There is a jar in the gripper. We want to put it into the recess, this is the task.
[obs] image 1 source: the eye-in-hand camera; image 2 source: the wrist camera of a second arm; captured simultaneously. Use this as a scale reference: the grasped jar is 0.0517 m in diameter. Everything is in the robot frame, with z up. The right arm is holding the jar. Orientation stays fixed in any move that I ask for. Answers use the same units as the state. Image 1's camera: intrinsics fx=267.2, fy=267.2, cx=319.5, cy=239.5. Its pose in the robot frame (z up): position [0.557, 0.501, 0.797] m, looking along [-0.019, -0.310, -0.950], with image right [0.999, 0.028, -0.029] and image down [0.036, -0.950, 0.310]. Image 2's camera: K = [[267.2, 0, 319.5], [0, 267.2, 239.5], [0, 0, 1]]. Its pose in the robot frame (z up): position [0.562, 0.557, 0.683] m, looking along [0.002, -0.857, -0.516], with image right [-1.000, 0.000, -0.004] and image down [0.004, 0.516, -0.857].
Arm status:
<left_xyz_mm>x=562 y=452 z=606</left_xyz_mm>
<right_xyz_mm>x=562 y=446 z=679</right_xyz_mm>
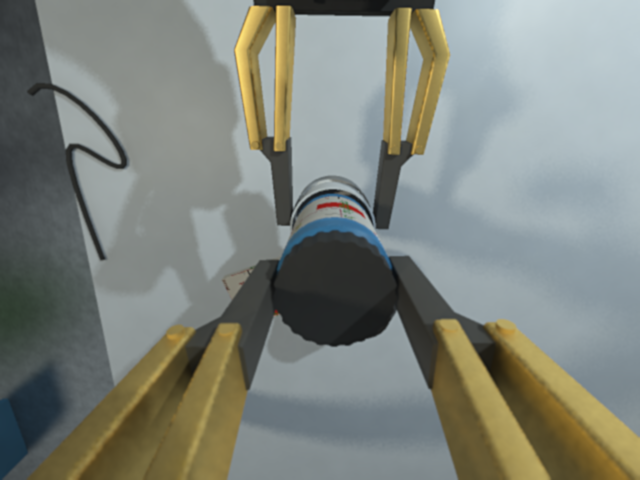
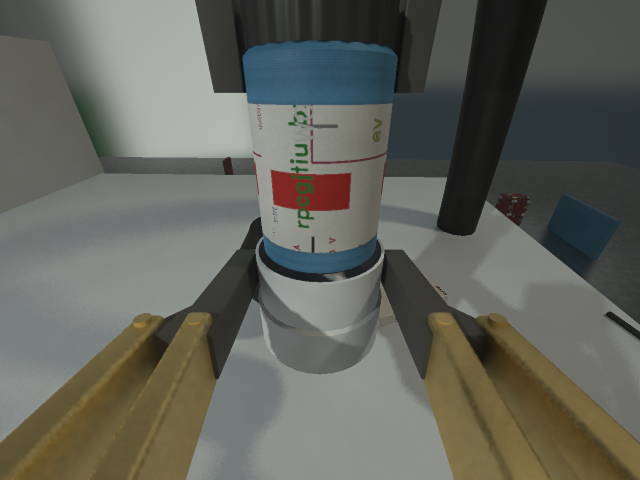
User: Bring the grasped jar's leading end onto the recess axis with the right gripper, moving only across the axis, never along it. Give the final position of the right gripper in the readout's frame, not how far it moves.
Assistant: x=562 y=446 z=679
